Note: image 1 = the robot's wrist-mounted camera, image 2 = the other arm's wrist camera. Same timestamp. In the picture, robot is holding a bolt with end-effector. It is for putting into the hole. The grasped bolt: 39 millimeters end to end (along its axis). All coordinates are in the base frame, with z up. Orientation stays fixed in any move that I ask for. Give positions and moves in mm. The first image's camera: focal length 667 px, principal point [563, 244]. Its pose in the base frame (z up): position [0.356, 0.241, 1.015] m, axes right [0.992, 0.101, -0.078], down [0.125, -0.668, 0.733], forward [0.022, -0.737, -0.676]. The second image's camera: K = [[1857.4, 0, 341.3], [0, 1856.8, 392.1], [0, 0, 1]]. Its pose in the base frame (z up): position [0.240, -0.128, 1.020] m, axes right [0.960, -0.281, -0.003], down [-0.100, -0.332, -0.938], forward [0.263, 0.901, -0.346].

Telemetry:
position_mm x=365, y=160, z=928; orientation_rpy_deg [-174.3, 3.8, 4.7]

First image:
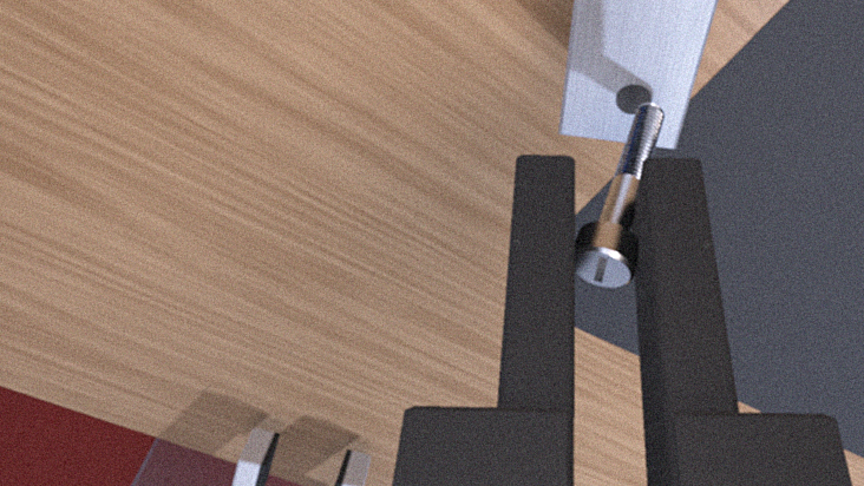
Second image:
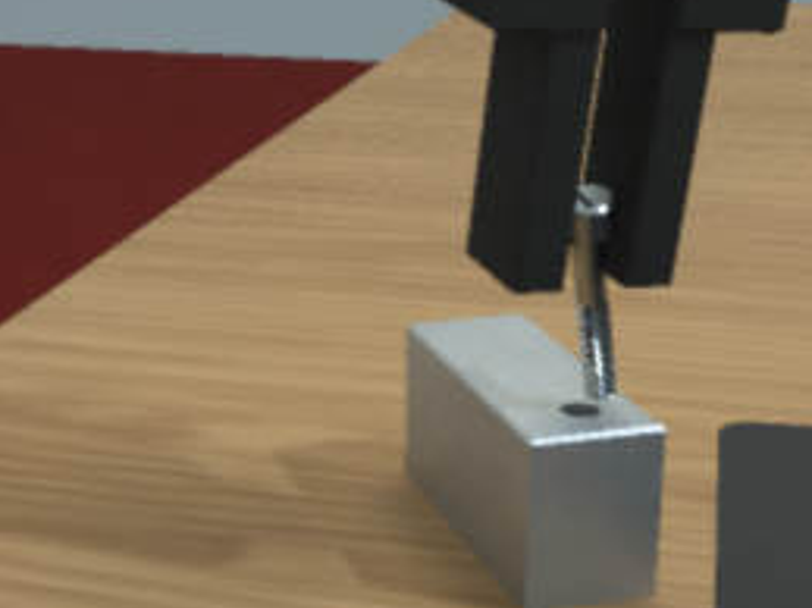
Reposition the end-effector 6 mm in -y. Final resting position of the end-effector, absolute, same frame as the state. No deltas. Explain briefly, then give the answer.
Now at x=365, y=160, z=928
Move by x=0, y=-6, z=0
x: 365 + 0 = 365
y: 160 - 6 = 154
z: 928 + 0 = 928
Answer: x=365, y=154, z=928
